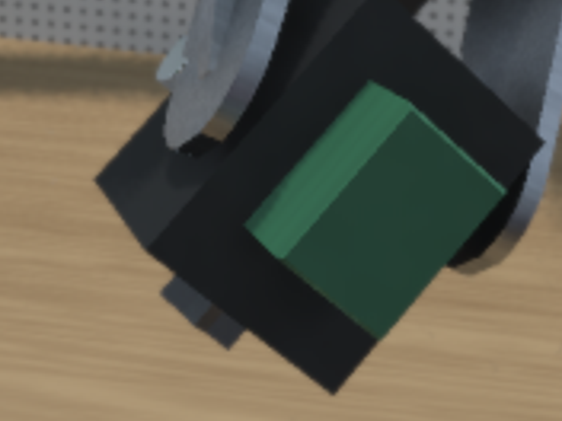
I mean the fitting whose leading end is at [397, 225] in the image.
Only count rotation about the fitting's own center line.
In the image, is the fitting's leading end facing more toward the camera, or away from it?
toward
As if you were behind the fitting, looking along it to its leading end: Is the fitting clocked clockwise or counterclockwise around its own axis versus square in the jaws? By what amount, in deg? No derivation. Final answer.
counterclockwise, 15.2°
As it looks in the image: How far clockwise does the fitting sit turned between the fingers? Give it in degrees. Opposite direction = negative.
15.2
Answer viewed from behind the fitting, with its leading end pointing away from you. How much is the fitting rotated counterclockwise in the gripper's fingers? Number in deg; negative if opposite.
15.2
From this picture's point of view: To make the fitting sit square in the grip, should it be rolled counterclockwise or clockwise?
counterclockwise
